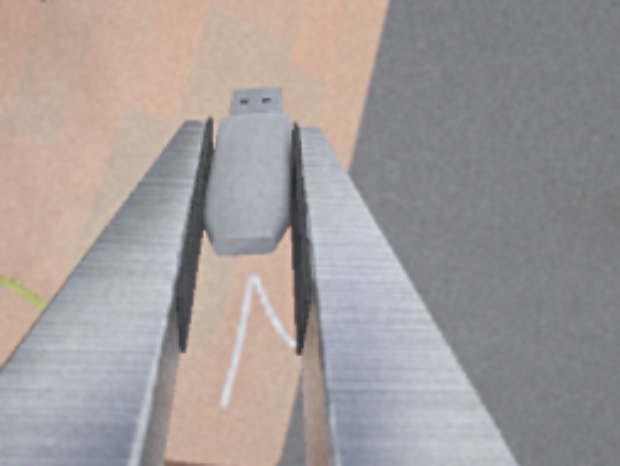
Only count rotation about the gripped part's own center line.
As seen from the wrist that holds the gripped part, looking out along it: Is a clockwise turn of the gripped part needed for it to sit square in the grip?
yes
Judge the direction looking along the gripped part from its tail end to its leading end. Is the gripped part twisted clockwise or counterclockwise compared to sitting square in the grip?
counterclockwise
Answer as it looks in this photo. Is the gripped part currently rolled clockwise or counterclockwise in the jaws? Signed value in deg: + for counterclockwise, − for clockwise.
10
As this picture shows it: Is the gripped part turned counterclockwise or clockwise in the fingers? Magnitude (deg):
counterclockwise, 10°
